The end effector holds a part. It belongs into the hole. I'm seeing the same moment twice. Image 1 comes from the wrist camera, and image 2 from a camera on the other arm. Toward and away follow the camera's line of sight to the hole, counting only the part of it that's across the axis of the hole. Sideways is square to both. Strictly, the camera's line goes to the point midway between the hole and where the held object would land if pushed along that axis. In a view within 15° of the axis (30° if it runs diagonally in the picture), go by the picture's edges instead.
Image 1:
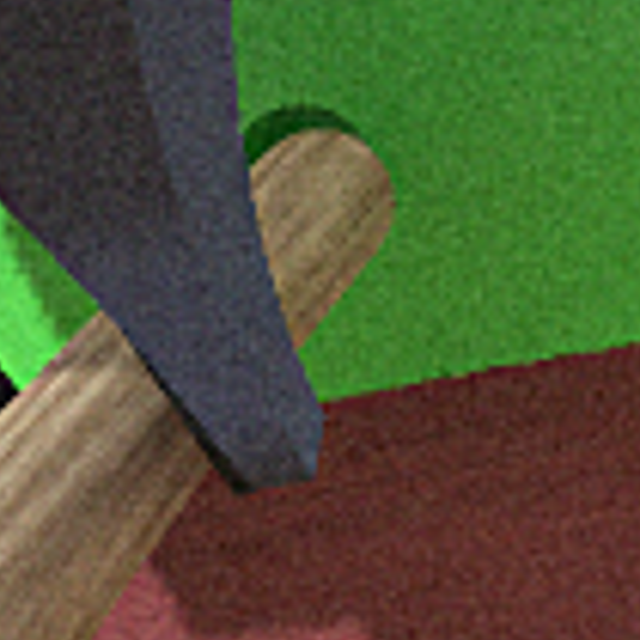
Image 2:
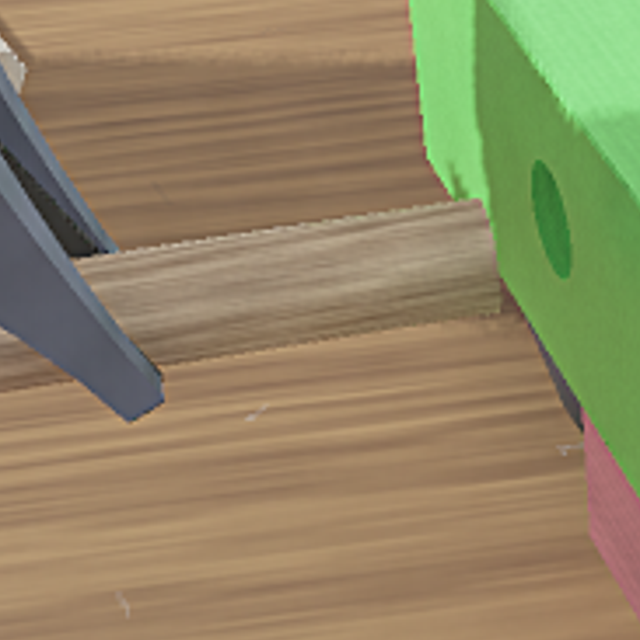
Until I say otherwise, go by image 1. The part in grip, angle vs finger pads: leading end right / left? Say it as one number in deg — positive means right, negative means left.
0
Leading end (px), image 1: (321, 202)
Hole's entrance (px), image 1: (299, 179)
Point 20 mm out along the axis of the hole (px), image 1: (234, 270)
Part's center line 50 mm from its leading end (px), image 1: (24, 546)
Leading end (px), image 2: (488, 255)
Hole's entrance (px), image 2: (551, 220)
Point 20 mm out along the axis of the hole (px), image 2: (360, 263)
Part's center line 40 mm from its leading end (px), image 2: (78, 320)
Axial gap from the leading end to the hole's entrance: 8 mm
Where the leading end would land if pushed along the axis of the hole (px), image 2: (563, 238)
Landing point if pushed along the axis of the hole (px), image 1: (343, 170)
